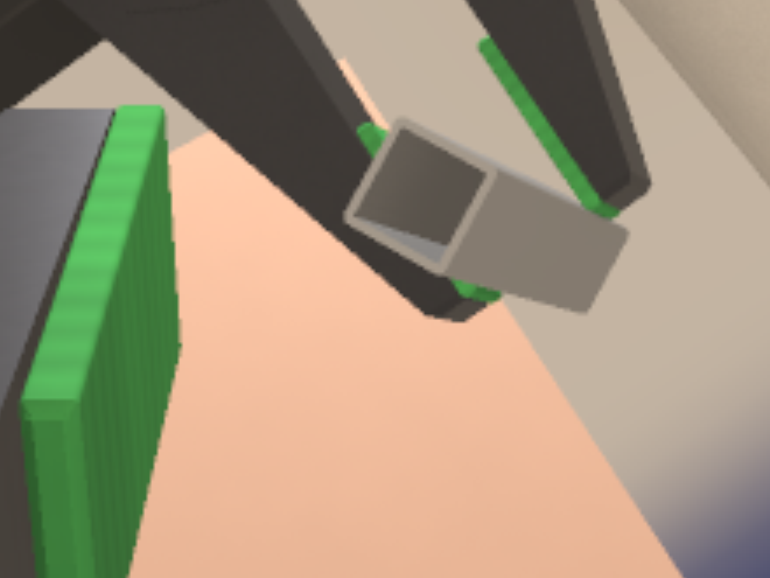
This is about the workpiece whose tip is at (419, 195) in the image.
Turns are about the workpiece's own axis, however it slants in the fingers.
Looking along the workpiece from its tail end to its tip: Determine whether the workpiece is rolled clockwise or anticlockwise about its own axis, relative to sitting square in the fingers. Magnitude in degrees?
27° clockwise
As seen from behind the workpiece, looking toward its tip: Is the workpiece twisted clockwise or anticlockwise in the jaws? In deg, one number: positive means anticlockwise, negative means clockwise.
-27
